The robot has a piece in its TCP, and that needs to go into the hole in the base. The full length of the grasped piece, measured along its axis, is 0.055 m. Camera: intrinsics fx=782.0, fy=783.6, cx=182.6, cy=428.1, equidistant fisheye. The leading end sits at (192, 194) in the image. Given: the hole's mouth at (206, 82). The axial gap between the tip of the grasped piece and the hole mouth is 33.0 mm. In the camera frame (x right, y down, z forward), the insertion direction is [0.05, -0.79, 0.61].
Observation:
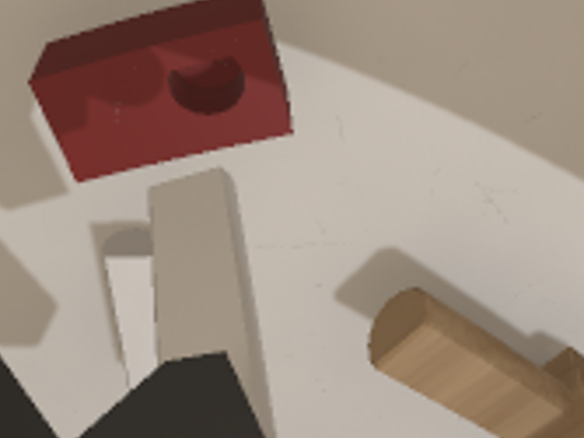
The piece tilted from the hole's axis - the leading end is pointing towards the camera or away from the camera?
Towards
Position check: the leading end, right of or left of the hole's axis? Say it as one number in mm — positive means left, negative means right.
1
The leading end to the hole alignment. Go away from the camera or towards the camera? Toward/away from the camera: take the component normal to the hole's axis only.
Towards
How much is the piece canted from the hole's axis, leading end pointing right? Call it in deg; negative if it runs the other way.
-7
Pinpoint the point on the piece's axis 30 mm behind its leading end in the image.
(206, 320)
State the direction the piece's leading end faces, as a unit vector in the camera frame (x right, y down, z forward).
[-0.06, -0.83, 0.55]
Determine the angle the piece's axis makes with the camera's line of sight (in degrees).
39 deg
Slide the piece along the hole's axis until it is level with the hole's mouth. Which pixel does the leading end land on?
(198, 105)
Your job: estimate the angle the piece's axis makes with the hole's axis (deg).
7 deg
